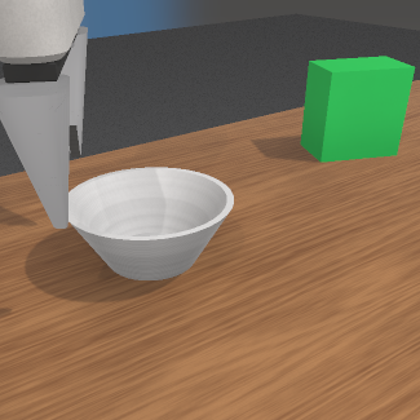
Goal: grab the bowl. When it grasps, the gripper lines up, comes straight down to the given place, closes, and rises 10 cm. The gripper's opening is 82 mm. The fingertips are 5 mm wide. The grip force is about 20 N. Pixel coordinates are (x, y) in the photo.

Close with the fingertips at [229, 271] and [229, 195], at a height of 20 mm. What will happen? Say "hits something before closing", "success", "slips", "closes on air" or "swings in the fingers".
slips
